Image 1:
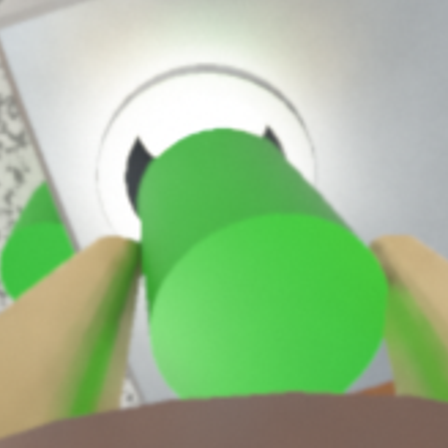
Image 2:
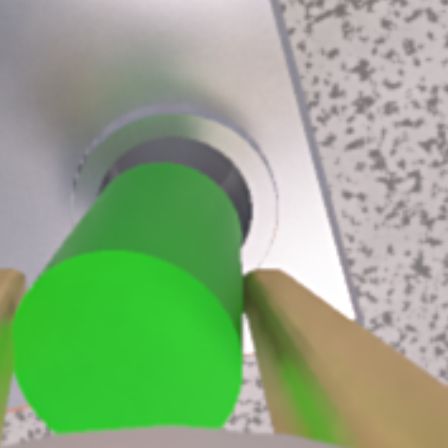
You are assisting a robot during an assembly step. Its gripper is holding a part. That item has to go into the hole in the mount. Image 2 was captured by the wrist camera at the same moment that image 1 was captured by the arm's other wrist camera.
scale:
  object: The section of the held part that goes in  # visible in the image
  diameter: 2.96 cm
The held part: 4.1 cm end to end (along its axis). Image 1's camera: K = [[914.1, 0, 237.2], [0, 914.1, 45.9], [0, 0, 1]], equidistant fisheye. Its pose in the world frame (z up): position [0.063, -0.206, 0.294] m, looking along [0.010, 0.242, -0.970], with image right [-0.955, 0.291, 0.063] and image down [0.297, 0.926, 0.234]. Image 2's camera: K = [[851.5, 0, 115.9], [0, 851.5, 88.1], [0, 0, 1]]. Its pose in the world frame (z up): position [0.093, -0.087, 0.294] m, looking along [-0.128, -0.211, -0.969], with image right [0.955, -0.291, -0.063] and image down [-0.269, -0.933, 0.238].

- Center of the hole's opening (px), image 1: (206,178)
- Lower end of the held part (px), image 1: (218,201)
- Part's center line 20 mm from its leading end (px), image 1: (240,253)
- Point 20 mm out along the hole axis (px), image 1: (210,225)
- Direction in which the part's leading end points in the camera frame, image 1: [-0.19, -0.23, 0.96]
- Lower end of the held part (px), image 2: (165,234)
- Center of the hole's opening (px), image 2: (173,212)
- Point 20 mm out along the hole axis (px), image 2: (174,257)
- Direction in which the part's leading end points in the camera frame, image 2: [0.19, -0.24, 0.95]
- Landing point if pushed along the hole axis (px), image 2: (165,211)
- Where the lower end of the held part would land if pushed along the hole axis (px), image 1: (215,178)

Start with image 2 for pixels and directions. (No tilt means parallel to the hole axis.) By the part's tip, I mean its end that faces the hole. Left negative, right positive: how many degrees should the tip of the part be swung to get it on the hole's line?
-7°

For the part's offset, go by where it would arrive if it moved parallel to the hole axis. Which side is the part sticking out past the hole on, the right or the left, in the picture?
left

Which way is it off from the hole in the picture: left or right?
Left

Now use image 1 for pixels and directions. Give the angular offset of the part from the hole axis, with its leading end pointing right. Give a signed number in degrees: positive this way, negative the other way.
-7
